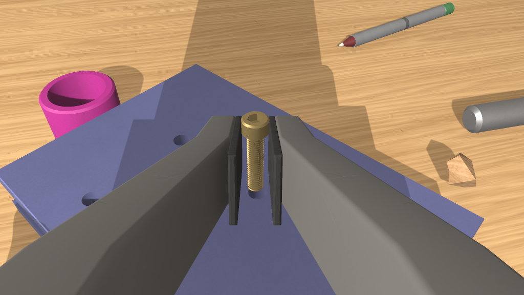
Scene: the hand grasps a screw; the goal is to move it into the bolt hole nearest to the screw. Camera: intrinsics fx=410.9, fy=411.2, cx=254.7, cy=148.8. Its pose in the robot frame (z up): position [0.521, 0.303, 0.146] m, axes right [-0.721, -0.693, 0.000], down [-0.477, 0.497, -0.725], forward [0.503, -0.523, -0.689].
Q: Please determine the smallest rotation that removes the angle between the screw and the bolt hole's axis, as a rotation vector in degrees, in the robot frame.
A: [-2, -2, 0]

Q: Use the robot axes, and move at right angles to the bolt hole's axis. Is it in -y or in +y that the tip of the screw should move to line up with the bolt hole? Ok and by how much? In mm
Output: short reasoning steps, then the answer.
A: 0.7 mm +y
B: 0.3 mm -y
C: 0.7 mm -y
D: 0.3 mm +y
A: Move right ≈ 0.7 mm, along [-0.72, -0.69, 0.00]
Move away from the camera ≈ 0.3 mm, along [0.69, -0.72, 0.00]
y: 0.7 × -0.69 + 0.3 × -0.72 = -0.7 mm
=> C

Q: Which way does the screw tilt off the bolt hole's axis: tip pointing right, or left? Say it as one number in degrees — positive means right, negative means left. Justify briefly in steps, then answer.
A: Tip at (255, 186)
30 mm back along its center line: (255, 121)
If it were straight, that would be at (255, 124)
The difference has a component of 0.2 px left
At about 3.07 px/mm, that's 0.2 / 3.07 = 0.1 mm
Its back end leans asin(0.1 / 30) = 0° that way
=> 0

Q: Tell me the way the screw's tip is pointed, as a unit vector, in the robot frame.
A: [-0.04, 0.04, -1.00]

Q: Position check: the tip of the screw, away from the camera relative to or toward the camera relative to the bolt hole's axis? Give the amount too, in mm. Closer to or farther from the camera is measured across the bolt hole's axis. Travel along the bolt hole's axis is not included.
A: toward, 0.3 mm

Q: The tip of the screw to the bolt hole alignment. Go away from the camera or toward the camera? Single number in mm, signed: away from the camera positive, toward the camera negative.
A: +0.3

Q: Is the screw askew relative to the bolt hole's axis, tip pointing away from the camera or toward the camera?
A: toward

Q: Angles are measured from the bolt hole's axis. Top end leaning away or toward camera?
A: away

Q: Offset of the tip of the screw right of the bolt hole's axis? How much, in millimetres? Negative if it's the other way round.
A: -0.7

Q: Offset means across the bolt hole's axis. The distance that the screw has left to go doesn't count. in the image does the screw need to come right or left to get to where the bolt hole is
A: right
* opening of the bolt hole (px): (257, 192)
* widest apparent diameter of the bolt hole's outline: 18 px
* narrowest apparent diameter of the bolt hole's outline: 14 px
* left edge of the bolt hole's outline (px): (248, 192)
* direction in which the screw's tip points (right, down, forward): [0.00, 0.76, 0.65]
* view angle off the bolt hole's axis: 41°
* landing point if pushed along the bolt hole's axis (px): (255, 192)
